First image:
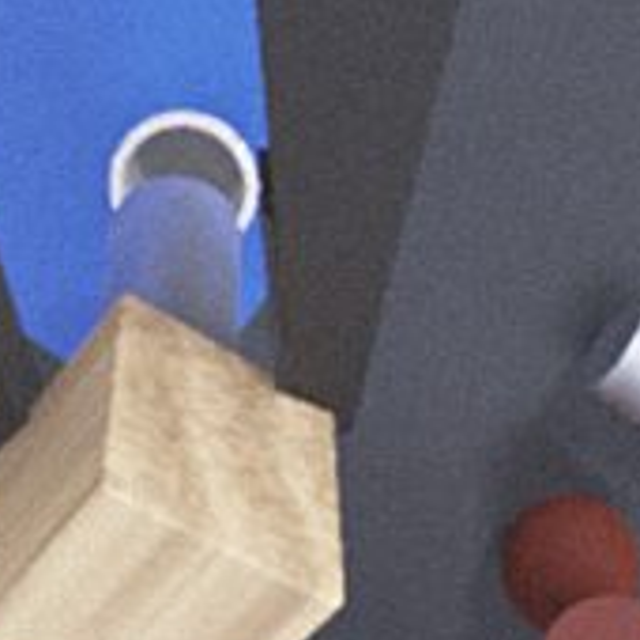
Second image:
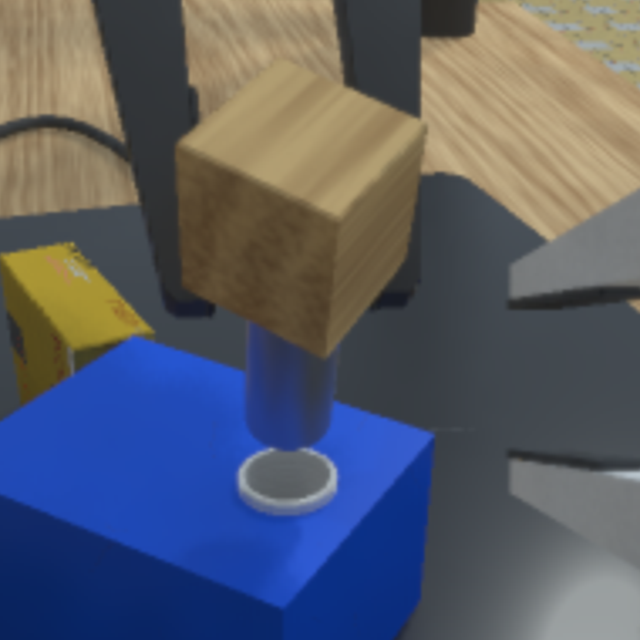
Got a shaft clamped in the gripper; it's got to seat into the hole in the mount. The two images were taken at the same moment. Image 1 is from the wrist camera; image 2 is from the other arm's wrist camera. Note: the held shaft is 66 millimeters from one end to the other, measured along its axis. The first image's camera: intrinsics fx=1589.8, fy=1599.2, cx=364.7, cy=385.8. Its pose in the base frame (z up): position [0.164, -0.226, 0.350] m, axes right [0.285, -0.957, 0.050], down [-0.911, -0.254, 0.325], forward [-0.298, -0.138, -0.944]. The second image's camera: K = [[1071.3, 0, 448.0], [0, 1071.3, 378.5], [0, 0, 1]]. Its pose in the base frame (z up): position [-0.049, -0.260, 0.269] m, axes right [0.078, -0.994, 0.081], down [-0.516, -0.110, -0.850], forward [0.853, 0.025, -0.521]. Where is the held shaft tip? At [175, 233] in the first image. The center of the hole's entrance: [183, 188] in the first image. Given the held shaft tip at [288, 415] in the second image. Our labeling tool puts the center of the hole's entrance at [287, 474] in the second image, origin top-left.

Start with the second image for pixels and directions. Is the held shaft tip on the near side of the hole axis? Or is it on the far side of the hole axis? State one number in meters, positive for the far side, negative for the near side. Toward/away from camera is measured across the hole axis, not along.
-0.0023
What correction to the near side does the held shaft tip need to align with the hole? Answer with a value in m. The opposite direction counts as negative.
-0.0023
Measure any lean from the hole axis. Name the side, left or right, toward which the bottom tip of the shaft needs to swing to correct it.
right
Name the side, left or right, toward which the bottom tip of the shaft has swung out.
left
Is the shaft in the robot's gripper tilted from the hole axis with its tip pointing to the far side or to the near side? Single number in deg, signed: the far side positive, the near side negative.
+19
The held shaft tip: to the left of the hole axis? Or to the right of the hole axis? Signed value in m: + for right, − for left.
0.0000
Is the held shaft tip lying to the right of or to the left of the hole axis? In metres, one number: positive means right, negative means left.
0.0000
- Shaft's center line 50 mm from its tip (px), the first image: [156, 510]
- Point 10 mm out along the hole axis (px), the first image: [178, 205]
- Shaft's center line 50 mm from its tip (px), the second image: [301, 217]
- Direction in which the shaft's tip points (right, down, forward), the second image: [-0.15, 0.62, 0.77]
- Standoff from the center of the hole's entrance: 0.0153 m
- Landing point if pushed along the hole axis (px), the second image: [288, 481]
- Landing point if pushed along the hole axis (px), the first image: [182, 205]
